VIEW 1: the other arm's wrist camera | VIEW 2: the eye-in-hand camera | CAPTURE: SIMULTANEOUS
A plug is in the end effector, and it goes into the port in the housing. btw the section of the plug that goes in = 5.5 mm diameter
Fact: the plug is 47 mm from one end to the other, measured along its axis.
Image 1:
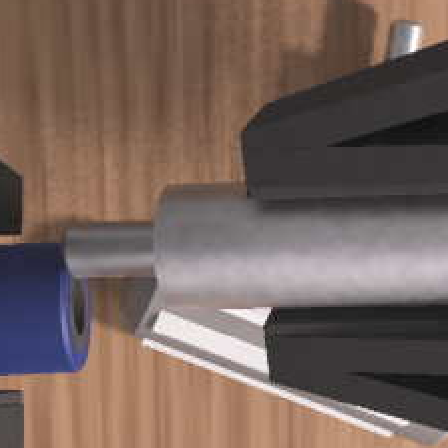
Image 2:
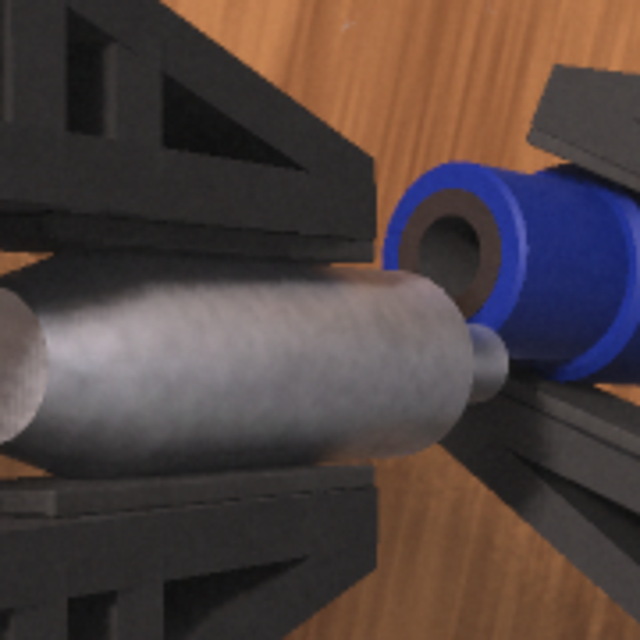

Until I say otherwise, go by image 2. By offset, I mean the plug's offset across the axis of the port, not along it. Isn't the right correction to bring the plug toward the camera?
No
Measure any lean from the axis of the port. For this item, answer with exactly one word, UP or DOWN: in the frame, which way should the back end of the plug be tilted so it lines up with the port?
UP
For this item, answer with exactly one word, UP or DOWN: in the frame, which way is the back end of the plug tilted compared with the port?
DOWN
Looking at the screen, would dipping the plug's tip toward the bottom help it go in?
Yes
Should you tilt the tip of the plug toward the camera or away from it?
toward
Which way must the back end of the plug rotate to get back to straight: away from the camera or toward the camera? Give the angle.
Away from the camera, 11°
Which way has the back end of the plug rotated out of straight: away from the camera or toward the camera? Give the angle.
Toward the camera, 11°
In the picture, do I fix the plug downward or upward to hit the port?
Fix it upward in the picture.
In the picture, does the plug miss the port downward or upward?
It misses downward in the picture.
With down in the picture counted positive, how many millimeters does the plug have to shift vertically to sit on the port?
-7.3 mm
